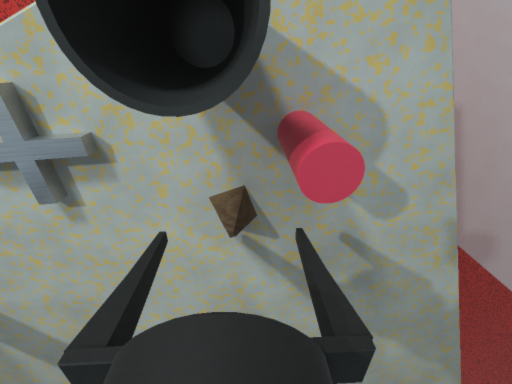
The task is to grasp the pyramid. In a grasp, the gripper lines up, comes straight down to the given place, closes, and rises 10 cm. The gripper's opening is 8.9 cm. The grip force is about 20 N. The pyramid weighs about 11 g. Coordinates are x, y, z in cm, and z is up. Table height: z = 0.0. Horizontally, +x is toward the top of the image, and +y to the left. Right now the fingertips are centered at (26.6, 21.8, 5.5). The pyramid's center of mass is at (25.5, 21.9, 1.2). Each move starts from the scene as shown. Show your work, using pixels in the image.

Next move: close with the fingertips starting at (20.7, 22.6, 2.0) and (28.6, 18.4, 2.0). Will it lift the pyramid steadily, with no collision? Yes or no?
Open fingertips: (228, 261) and (275, 185)
Their height above the table: 2.0 cm
Way in: clear.
The fingers overlap it by 0.4 cm from their tips.
They only catch its edge, so the first finger pushes it aside.
Answer: No

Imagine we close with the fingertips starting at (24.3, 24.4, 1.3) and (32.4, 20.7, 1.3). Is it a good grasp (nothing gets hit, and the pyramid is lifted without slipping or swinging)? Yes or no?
Open fingertips: (205, 226) and (244, 135)
Their height above the table: 1.3 cm
Way in: clear.
The fingers overlap it by 0.9 cm from their tips.
They only catch its edge, so the first finger pushes it aside.
Answer: No

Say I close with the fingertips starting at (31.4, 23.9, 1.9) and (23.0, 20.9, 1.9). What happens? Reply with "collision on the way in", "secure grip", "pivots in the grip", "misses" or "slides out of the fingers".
Open fingertips: (201, 151) and (244, 241)
Their height above the table: 1.9 cm
Way in: clear.
The fingers overlap it by 2.2 cm from their tips.
Width at the pads: 1.9 cm
Once gripped, the pads press on it about 20° from head-on.
Weight: about 11 g
Center of mass: (233, 213), 0.1 cm horizontally from the middle of where it's gripped
The pads can hold that.
Answer: secure grip

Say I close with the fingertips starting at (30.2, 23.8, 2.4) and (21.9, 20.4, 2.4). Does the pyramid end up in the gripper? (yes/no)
Open fingertips: (203, 170) and (251, 254)
Their height above the table: 2.4 cm
Way in: clear.
The fingers overlap it by 1.7 cm from their tips.
Width at the pads: 1.6 cm
Once gripped, the pads press on it about 20° from head-on.
Weight: about 11 g
Center of mass: (233, 213), 0.0 cm horizontally from the middle of where it's gripped
The pads can hold that.
Answer: yes

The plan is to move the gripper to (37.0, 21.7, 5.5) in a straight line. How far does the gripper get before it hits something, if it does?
Path of the gripper's tip: (232, 234) to (223, 65)
Height above the table: 5.5 cm to 5.5 cm
After 3.4 cm, a finger hits the plastic cylinder at (324, 202).
Answer: About 3.4 cm

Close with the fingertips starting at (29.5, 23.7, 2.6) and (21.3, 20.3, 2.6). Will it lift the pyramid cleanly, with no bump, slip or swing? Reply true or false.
Open fingertips: (205, 179) and (252, 260)
Their height above the table: 2.6 cm
Way in: clear.
The fingers overlap it by 1.5 cm from their tips.
Width at the pads: 1.5 cm
Once gripped, the pads press on it about 20° from head-on.
Weight: about 11 g
Center of mass: (233, 213), 0.1 cm horizontally from the middle of where it's gripped
The pads can hold that.
Answer: true
